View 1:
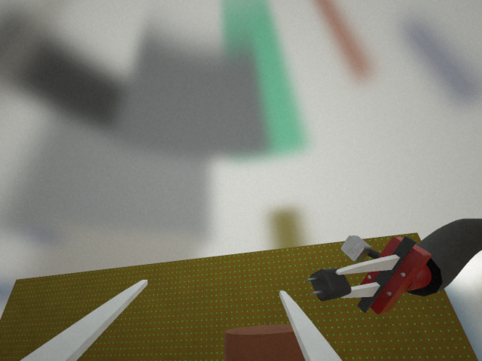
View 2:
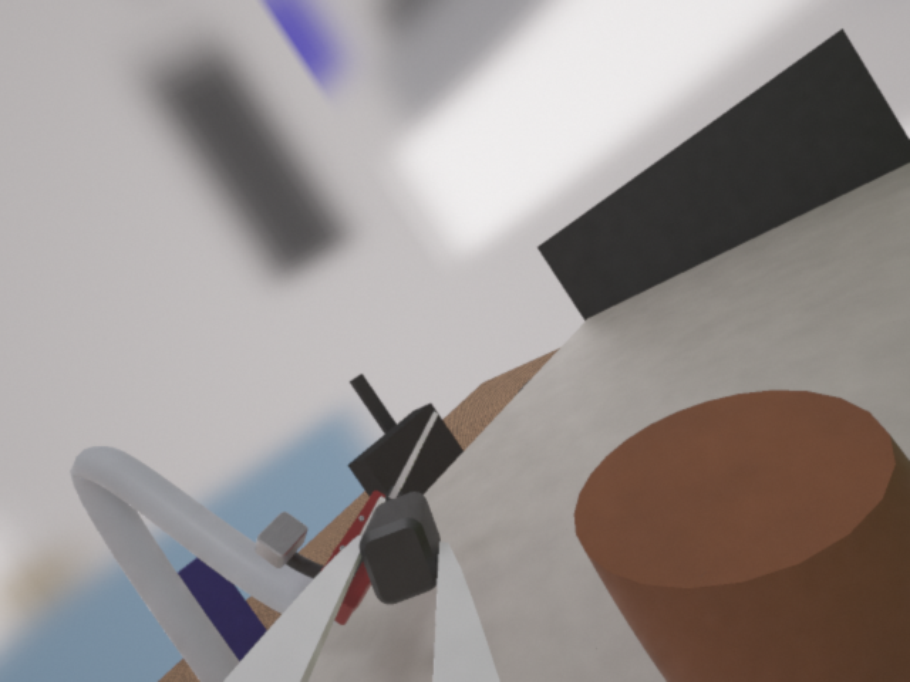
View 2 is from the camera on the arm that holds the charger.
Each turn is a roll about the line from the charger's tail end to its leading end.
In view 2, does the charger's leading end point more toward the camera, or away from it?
away
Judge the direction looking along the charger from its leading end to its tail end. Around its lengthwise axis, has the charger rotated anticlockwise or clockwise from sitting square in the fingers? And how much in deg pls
25 degrees clockwise
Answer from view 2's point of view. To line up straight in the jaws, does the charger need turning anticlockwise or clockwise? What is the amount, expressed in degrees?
25 degrees clockwise
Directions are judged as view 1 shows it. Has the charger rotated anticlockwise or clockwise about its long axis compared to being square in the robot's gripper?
clockwise
